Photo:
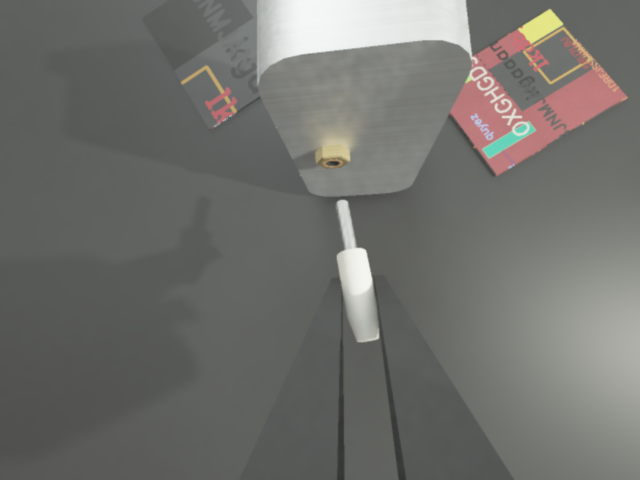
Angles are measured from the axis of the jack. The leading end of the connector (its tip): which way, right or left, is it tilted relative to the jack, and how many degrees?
Left, 7°

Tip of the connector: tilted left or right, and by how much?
Left by 7°

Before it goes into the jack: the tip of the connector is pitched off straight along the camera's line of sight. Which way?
Away from the lens

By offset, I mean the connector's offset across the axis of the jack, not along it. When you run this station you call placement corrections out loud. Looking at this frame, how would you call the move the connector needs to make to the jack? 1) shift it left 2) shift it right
1
